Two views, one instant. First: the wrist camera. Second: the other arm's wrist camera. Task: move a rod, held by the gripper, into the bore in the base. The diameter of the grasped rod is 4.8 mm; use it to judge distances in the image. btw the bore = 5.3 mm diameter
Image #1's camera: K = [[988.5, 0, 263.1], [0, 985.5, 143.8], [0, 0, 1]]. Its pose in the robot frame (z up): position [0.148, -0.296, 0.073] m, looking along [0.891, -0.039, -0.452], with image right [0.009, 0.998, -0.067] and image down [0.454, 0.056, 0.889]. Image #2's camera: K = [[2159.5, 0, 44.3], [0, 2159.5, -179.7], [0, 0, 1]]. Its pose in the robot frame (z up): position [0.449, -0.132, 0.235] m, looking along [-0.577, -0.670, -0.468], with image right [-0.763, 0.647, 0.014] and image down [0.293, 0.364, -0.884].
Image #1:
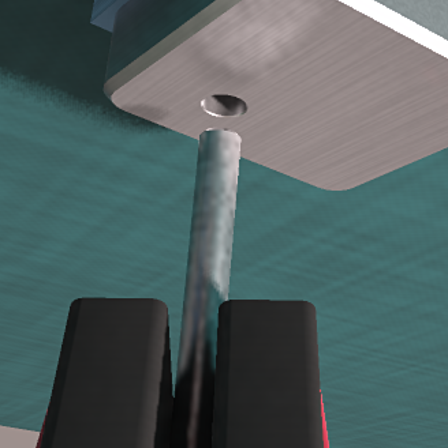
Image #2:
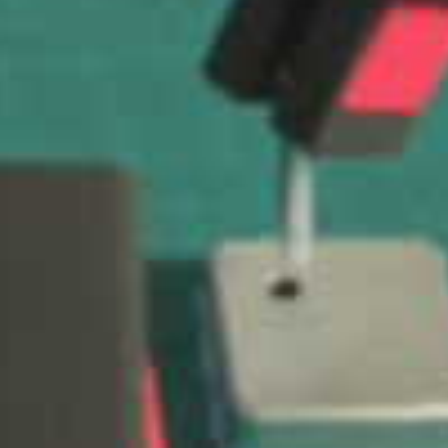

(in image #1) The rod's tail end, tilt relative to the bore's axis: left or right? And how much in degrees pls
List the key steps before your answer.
Tip at [220, 133]
30 mm back along its center line: [196, 399]
If it were straight, that would be at [194, 394]
The difference has a component of 2.3 px right
At about 9.76 px/mm, that's 2.3 / 9.76 = 0.2 mm
Its tail end leans asin(0.2 / 30) = 0° that way
=> 0°
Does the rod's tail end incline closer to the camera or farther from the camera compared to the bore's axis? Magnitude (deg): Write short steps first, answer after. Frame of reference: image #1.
If it were straight, the rod would be seen about 63° from end-on
It's seen about 68° from end-on
Its tail end leans 68 - 63 = 5° farther from the camera, so its tip points closer to the camera
=> Farther, 5°
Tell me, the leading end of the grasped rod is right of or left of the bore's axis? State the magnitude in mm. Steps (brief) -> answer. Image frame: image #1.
Tip at [220, 133], bore at [224, 106]
Gap along the axis ≈ 4.7 mm
Pushed straight in, it lands at [224, 98]
Its miss has a component of 1.0 px left
Scale that way ≈ 8.48 px/mm
Offset = 1.0 / 8.48 = 0.1 mm
=> Left, 0.1 mm
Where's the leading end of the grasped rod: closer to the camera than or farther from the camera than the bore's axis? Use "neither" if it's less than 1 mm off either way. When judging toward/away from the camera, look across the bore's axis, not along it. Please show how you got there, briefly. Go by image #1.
Image #1: tip at [220, 133], bore at [224, 106]
Image #2: tip at [294, 258], bore at [283, 287]
Let g be the gap along the axis, d the offset away from image #1's camera, and s the offset to the right in image #1
s ≈ -0.1 mm
In image #1 it looks 3.2 mm out along the axis: 0.88 g + 0.48 d = 3.2
In image #2 it looks 4.6 mm out along the axis: 0.77 g - 0.44 d - 0.46 s = 4.6
Solving: g = 4.7 mm, d = -2.0 mm
=> Closer
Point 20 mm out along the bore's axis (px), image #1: [208, 264]
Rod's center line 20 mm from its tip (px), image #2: [294, 158]
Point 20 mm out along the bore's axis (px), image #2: [292, 183]
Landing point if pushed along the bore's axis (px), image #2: [292, 282]
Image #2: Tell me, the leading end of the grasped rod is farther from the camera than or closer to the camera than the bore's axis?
Farther
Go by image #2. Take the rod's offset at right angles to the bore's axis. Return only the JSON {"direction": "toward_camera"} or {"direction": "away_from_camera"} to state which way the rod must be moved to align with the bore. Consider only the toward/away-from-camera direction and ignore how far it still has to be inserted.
{"direction": "toward_camera"}
